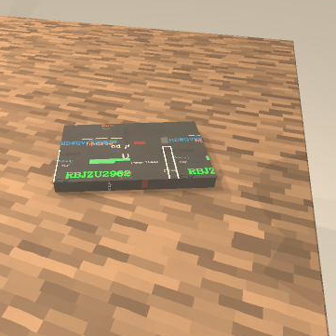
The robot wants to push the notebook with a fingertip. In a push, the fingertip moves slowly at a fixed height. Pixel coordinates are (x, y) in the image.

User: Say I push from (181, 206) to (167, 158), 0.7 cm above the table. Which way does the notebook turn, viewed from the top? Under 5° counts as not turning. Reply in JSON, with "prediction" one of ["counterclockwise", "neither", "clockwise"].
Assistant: {"prediction": "counterclockwise"}

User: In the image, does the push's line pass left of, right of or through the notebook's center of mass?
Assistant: Right of it

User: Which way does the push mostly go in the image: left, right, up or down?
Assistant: up
